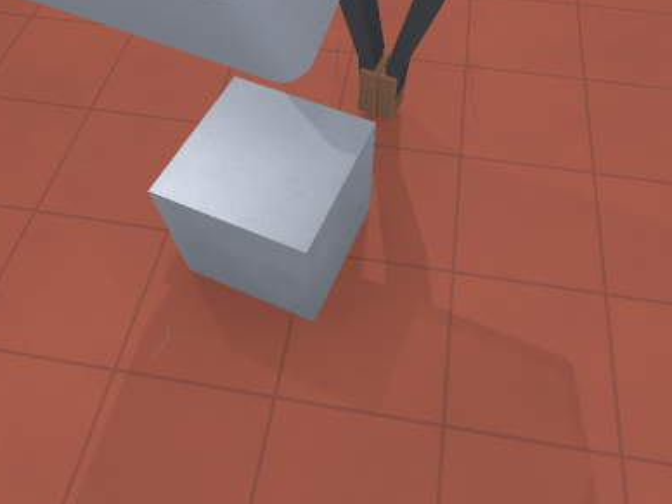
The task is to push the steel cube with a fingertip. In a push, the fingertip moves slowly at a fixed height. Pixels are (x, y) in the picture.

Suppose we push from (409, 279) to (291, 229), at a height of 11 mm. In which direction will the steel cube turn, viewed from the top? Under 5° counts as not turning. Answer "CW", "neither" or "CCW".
neither
